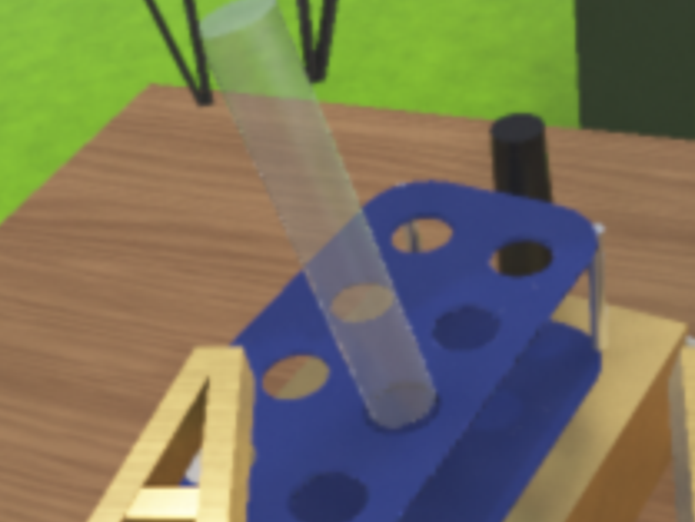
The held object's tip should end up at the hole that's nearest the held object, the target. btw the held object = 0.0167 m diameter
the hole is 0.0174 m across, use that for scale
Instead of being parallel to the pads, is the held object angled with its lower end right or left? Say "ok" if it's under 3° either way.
Right
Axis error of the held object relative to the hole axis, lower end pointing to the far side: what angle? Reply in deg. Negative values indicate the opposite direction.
-6
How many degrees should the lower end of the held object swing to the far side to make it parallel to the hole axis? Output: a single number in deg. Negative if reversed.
6
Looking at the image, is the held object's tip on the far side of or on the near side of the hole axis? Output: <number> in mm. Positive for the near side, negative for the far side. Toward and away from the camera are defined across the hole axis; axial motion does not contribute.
1.7
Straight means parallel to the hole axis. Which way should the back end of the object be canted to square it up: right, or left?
It should be canted right.
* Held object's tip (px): (404, 405)
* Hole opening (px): (401, 406)
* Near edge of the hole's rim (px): (406, 430)
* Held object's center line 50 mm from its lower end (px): (329, 232)
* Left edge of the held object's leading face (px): (375, 416)
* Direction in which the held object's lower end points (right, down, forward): [0.30, 0.70, 0.65]
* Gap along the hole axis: 1.5 mm
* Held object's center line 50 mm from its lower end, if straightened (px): (368, 234)
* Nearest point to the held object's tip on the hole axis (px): (400, 401)
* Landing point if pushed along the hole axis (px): (405, 410)
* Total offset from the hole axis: 1.9 mm
